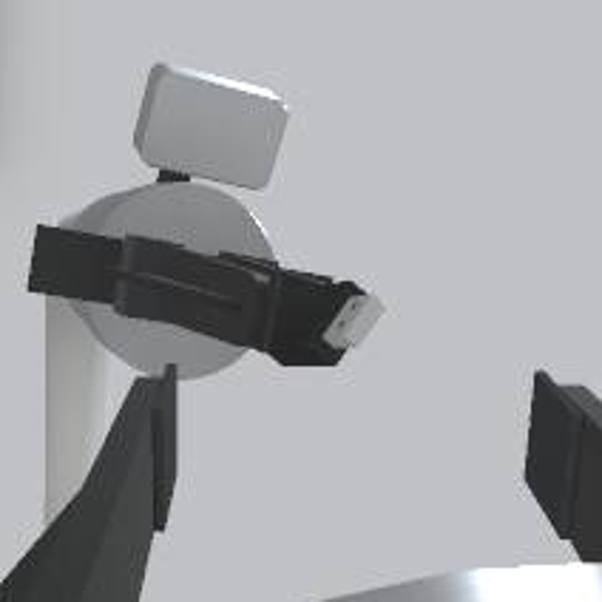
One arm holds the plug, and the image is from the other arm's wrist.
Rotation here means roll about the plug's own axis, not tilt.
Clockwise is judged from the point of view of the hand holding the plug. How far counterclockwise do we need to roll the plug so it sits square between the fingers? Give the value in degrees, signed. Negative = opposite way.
-30
